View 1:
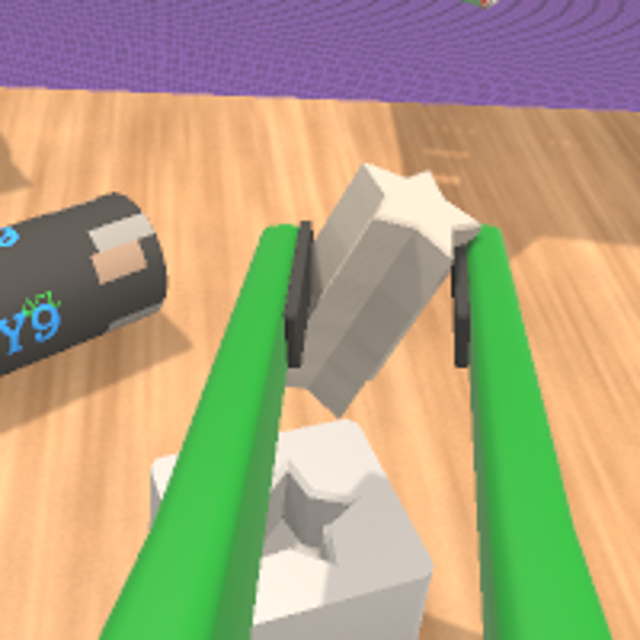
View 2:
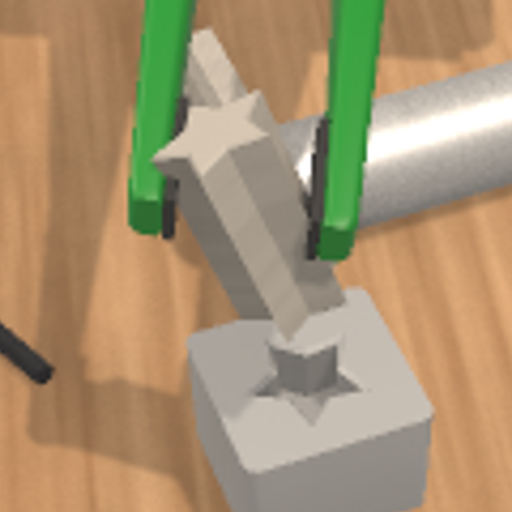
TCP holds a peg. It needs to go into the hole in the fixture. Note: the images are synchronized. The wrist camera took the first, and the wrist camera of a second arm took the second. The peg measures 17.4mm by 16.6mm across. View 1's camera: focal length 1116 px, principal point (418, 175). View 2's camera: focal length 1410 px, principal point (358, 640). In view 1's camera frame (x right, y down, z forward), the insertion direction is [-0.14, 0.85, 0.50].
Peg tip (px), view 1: (312, 367)
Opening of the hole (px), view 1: (288, 514)
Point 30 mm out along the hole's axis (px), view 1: (308, 353)
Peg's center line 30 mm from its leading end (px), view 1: (417, 211)
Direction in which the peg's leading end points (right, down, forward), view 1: [-0.48, 0.73, 0.49]
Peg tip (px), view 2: (298, 300)
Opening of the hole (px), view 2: (307, 375)
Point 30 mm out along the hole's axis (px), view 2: (304, 238)
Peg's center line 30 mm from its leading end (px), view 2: (216, 139)
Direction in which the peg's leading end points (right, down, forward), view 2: [0.33, 0.54, 0.78]
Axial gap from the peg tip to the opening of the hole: 22.8 mm
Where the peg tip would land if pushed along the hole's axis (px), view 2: (301, 401)
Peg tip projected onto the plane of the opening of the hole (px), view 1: (298, 485)
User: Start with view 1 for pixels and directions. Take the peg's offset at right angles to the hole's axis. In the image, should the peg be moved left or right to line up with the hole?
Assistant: Left
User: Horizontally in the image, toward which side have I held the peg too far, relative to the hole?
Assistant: The right.
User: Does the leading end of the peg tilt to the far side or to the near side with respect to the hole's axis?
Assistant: Far side
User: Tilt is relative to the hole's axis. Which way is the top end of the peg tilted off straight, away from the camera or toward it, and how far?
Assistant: Toward the camera, 3 degrees
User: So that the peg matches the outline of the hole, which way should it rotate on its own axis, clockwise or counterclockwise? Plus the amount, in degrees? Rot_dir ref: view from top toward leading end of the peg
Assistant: Counterclockwise, 13°
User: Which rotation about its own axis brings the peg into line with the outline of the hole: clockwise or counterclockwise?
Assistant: Counterclockwise
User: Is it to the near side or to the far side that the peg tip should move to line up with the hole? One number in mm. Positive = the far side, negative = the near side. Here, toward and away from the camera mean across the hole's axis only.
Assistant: -5.6
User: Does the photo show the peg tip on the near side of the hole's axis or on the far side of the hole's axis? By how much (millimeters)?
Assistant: Far side, 5.6 mm
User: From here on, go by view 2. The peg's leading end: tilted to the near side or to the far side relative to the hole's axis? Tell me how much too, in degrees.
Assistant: Near side, 4°
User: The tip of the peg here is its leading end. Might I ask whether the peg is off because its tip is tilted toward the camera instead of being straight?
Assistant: Yes
